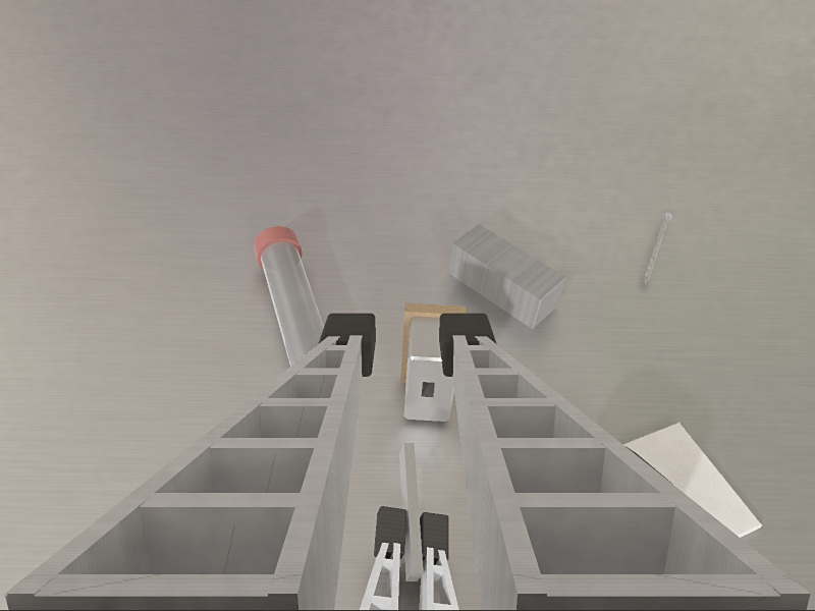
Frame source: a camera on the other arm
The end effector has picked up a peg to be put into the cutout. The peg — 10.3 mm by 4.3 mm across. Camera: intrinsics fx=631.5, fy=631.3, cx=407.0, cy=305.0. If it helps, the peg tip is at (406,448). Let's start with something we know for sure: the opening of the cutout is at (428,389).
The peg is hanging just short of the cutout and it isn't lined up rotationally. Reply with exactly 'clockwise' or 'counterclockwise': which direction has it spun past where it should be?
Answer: clockwise
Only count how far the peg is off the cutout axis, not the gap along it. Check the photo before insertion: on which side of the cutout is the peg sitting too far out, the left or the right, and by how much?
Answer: The left, 8.3 mm
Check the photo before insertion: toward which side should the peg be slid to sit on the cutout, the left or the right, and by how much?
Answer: The right, 8.3 mm
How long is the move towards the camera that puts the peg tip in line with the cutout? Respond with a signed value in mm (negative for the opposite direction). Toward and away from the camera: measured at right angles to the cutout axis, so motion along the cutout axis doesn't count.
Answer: +0.3
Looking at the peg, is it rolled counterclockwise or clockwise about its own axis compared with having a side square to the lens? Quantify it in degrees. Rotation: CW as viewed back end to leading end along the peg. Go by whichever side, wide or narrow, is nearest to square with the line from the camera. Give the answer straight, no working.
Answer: clockwise, 14 degrees
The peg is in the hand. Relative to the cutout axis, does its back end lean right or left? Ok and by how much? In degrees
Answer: right, 6 degrees
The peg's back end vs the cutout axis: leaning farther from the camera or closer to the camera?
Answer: farther
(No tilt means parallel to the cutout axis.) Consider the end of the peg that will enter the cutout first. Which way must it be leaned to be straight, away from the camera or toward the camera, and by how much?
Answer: Away from the camera, 4°
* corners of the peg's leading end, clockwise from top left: (404,442), (414,443), (408,453), (399,453)
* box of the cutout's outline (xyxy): [421, 381, 435, 397]
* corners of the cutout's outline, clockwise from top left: (422,381), (435,382), (433,397), (421,396)
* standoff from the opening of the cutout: 30.1 mm
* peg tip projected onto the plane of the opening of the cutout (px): (409,389)
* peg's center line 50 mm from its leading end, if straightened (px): (399,569)
